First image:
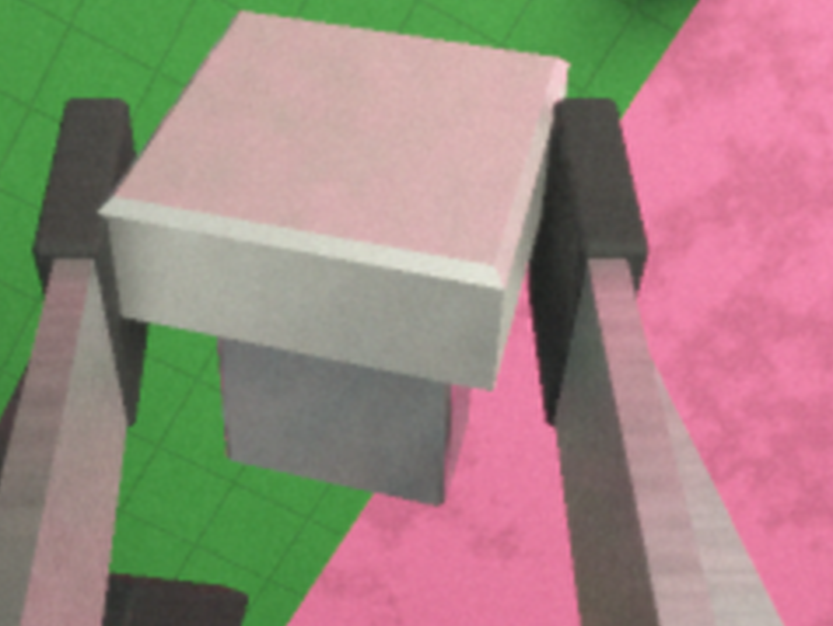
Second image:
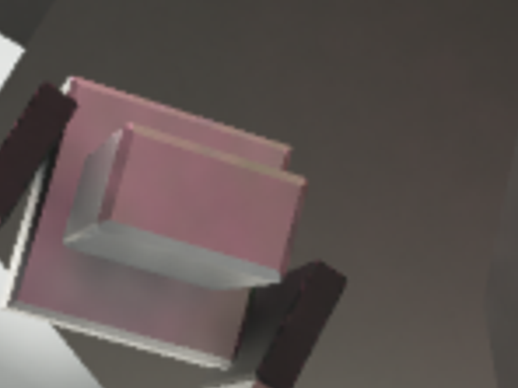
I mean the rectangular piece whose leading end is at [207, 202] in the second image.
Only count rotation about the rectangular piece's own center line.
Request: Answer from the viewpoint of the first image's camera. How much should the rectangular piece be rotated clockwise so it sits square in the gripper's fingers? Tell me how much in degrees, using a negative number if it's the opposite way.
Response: -16
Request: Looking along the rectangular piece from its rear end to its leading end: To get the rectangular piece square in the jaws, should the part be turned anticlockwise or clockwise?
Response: Anticlockwise
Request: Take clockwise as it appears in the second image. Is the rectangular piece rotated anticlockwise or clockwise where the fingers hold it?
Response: Anticlockwise
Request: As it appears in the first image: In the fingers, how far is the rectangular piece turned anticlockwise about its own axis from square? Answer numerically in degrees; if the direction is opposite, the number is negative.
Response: -16
